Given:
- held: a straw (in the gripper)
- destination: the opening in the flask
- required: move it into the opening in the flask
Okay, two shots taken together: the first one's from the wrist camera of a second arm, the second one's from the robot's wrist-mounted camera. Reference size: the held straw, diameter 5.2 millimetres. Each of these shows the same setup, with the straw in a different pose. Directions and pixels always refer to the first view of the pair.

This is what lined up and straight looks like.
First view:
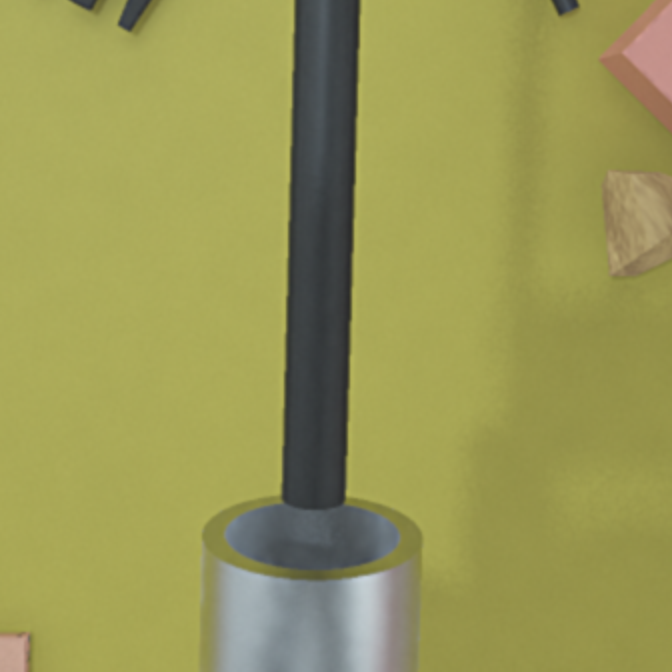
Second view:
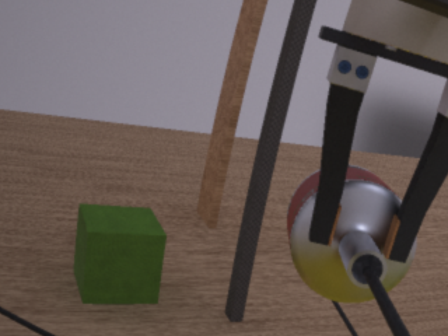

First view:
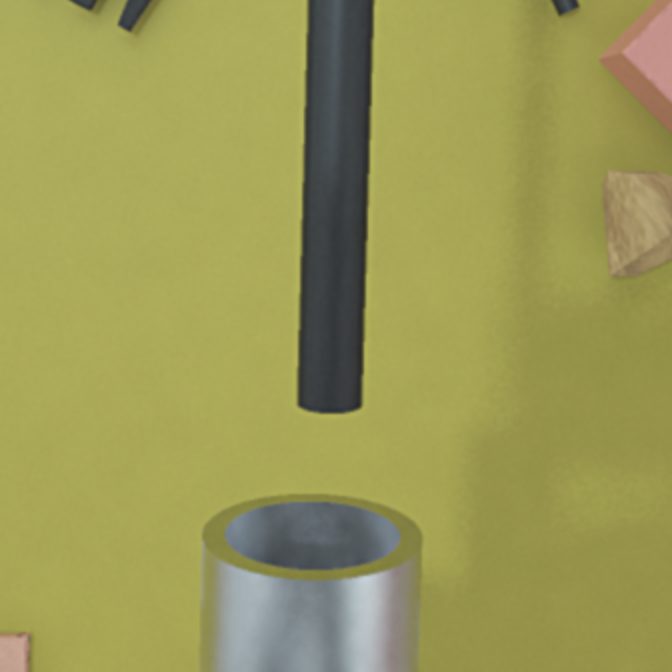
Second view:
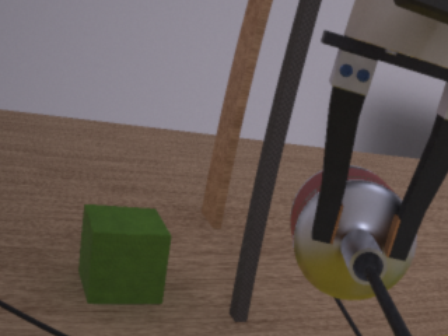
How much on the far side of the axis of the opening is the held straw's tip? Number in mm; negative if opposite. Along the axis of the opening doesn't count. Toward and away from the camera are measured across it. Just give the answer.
-1.1

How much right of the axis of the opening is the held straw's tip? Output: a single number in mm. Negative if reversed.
1.0

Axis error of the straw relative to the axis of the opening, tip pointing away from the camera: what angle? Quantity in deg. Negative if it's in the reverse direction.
0

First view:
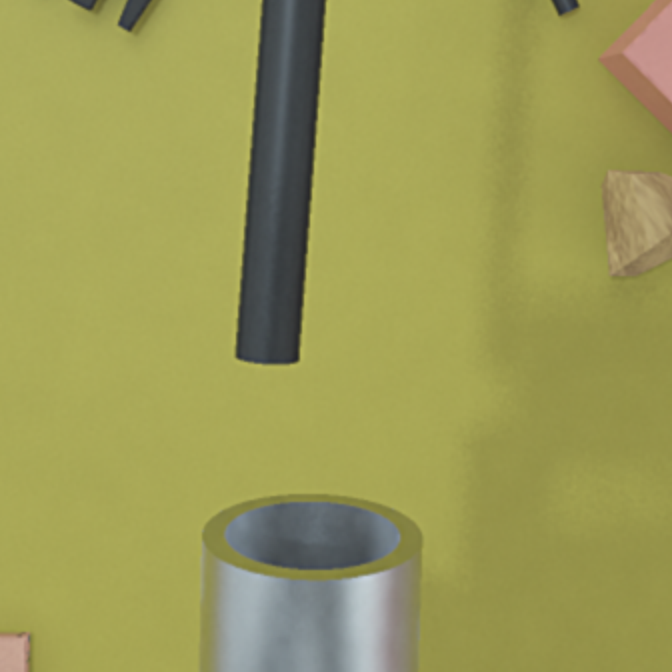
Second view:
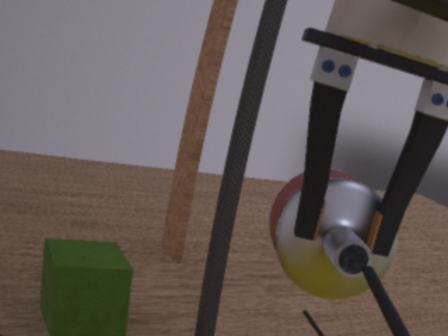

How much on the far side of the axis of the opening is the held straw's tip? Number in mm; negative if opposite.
1.0

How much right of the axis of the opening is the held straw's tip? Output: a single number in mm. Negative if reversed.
-4.0

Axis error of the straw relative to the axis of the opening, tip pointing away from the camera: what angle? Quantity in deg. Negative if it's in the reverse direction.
-4

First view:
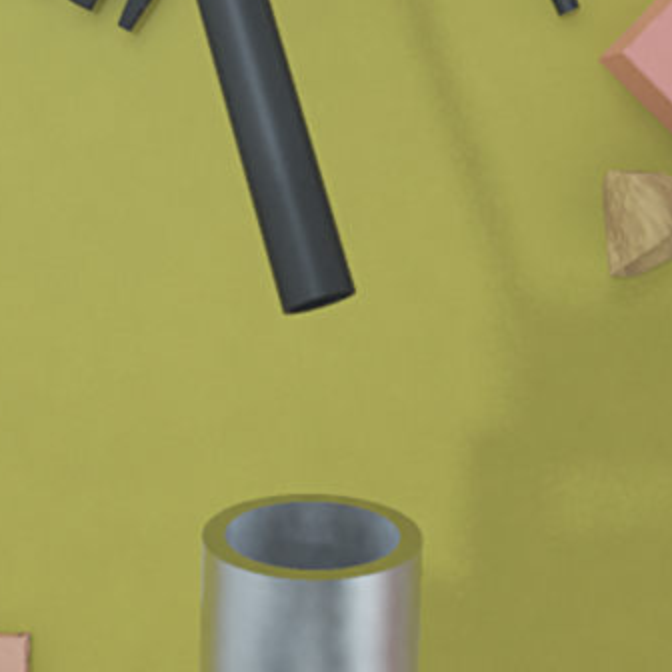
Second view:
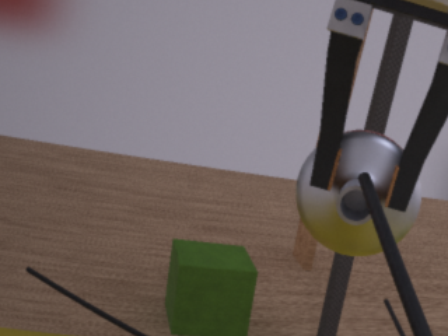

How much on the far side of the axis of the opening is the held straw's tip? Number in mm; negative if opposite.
-14.8

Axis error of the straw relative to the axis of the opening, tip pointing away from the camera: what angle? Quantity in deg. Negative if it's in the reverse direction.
-22
